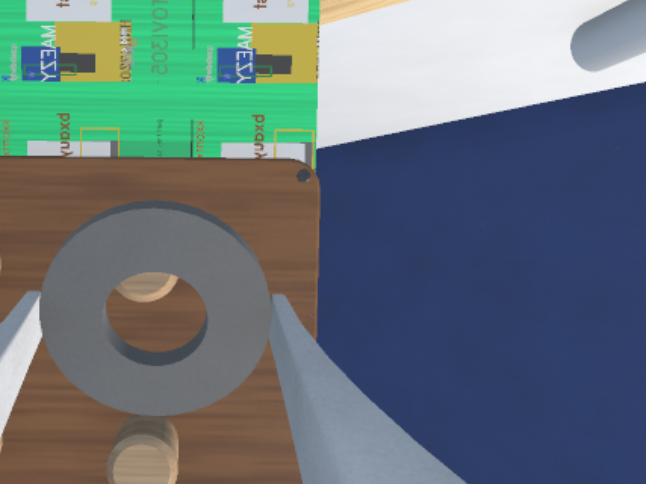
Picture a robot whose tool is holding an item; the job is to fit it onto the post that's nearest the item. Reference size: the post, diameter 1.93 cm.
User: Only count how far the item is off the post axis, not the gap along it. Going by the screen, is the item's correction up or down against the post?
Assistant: The correction is up on the screen.
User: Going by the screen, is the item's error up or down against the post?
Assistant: The error is down on the screen.
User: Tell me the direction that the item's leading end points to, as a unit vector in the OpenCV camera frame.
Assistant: [0.01, -0.43, 0.90]
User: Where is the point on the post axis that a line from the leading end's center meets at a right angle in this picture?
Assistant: [134, 265]
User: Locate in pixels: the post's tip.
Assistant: [143, 265]
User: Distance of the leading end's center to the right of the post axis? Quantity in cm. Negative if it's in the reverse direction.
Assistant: 0.46
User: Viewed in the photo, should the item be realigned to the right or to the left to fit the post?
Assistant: Left
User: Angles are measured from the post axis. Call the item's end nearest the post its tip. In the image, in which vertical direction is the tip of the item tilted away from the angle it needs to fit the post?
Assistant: Up
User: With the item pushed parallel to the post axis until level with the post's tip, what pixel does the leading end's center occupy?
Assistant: [160, 300]
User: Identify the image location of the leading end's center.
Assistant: [156, 308]
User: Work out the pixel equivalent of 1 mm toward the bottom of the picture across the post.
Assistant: 3.8
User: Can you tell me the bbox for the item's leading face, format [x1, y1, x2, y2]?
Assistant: [45, 200, 267, 400]
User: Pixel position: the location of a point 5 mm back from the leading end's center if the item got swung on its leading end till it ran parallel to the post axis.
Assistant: [155, 309]
